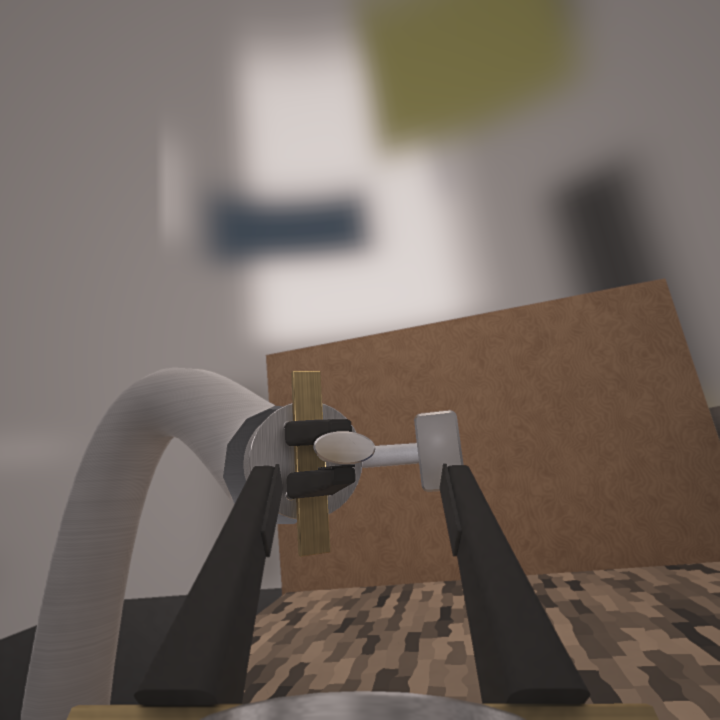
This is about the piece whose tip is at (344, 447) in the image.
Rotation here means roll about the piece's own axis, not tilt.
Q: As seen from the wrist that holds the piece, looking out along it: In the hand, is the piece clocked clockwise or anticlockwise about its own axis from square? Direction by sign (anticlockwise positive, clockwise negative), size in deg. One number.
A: +7

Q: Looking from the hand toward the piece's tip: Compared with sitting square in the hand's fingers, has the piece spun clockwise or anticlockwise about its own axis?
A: Anticlockwise
